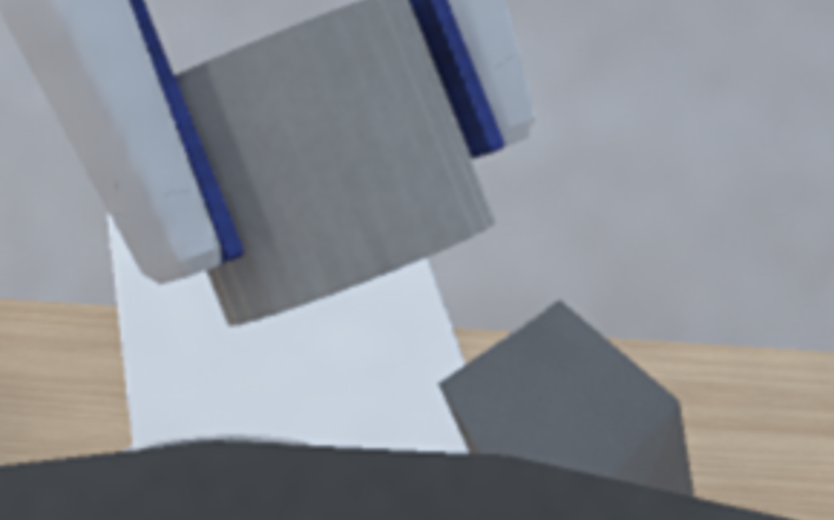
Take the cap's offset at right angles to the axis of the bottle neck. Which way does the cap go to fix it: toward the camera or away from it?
Toward the camera, 10.7 mm.
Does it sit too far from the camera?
Yes.
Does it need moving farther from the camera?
No.
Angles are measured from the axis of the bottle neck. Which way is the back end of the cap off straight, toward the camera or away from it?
Away from the camera, by 5°.
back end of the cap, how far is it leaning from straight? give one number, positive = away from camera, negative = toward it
+5°
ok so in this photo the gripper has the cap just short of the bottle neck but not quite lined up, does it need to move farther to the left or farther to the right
farther to the left
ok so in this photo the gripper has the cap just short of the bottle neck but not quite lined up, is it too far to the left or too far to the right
too far to the right
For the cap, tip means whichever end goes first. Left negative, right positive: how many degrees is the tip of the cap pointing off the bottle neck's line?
20°
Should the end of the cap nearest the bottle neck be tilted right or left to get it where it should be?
left
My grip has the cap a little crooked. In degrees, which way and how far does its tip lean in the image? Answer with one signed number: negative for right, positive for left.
-20°
